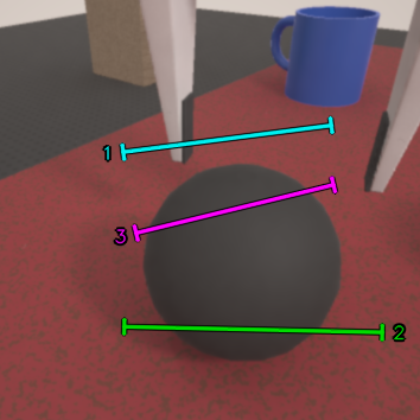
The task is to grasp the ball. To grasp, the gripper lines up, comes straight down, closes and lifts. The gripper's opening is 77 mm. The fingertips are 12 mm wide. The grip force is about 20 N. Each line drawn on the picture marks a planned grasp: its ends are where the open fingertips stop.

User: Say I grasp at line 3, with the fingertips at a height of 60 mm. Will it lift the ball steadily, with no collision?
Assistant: No
